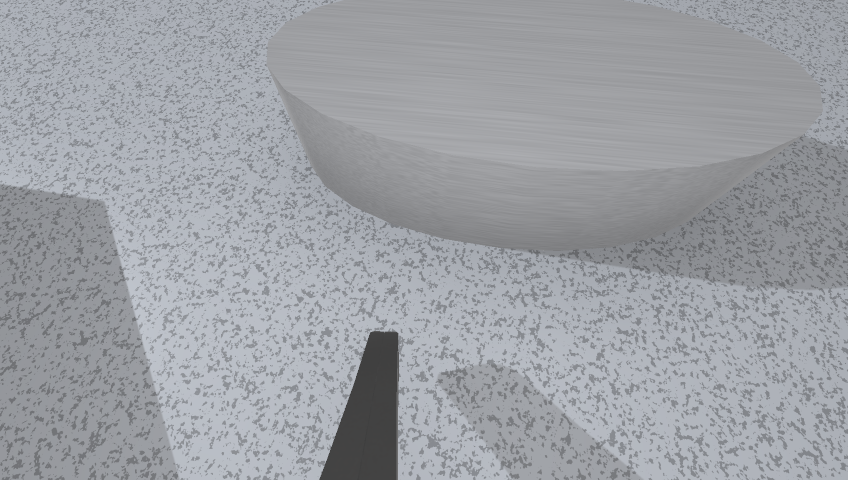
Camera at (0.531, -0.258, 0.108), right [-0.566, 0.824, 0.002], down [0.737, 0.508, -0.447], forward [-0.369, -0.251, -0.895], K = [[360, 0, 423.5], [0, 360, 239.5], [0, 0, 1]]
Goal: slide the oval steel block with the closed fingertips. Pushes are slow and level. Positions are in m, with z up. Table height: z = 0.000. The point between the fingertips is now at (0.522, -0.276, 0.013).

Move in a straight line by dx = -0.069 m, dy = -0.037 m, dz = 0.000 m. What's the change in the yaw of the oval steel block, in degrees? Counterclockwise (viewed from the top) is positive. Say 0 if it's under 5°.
-26

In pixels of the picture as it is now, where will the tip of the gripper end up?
(421, 119)

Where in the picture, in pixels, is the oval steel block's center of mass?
(515, 122)

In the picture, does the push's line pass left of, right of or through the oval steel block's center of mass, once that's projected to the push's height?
Left of it
